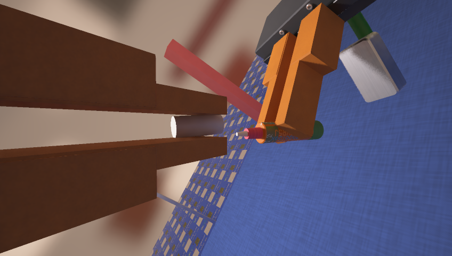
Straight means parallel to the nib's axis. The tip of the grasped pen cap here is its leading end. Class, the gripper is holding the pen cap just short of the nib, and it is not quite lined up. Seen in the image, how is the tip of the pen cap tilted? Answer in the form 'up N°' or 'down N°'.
up 2°
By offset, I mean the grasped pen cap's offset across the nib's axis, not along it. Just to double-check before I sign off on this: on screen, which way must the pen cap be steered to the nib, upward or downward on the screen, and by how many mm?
Downward, 7.0 mm
